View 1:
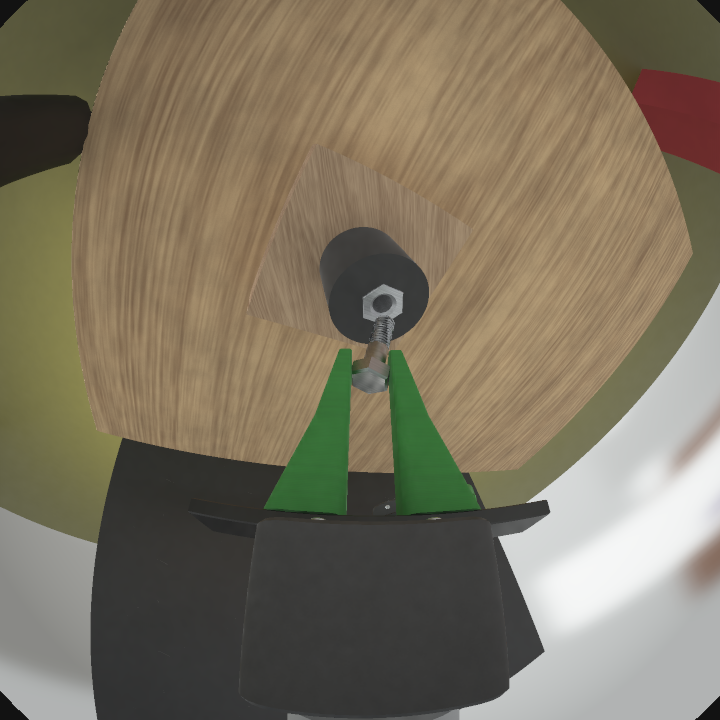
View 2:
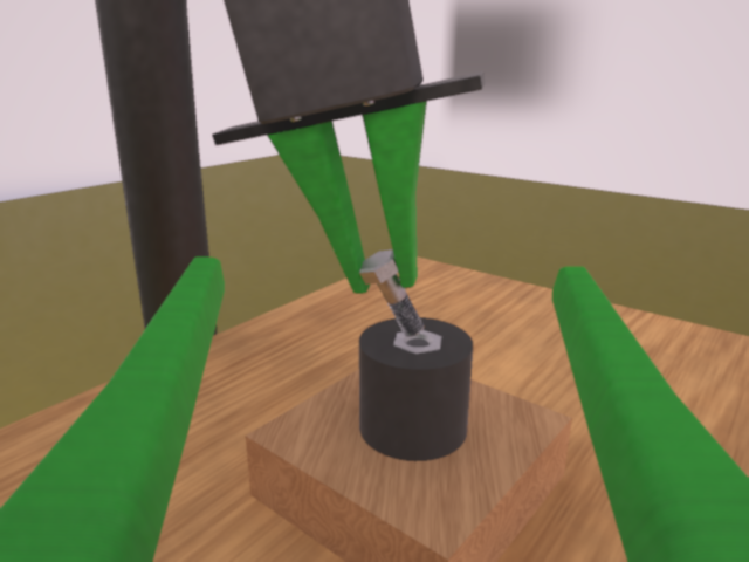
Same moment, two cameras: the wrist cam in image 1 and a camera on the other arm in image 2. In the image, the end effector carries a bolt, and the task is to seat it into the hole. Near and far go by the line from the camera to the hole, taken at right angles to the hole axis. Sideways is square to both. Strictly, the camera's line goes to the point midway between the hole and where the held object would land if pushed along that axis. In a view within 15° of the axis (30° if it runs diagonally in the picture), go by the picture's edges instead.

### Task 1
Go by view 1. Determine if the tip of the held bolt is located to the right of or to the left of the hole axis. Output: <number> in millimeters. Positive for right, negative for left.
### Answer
-3.8
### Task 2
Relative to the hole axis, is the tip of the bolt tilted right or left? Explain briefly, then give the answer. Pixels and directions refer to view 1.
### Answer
Tip at (385, 322)
30 mm back along its center line: (374, 359)
If it were straight, that would be at (400, 353)
The difference has a component of 25.7 px left
At about 1.91 px/mm, that's 25.7 / 1.91 = 13.5 mm
Its rear end leans asin(13.5 / 30) = 27° that way, so its tip points right
Answer: right
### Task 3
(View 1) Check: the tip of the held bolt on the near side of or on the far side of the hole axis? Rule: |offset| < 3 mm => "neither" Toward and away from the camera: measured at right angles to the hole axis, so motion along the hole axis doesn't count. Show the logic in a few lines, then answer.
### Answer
View 1: tip at (385, 322), hole at (383, 305)
View 2: tip at (414, 330), hole at (417, 340)
Let g be the gap along the axis, d the offset away from view 1's camera, and s the offset to the right in view 1
s ≈ -3.8 mm
In view 1 it looks 9.1 mm out along the axis: 0.56 g + 0.83 d + 0.01 s = 9.1
In view 2 it looks 5.1 mm out along the axis: 0.89 g - 0.43 d + 0.15 s = 5.1
Solving: g = 8.8 mm, d = 5.1 mm
Answer: far side
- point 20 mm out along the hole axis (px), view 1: (393, 323)
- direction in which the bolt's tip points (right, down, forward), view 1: [0.23, -0.74, 0.64]
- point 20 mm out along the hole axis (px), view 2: (419, 306)
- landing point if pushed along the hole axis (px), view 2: (414, 345)
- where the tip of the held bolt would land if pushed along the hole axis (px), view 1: (381, 314)
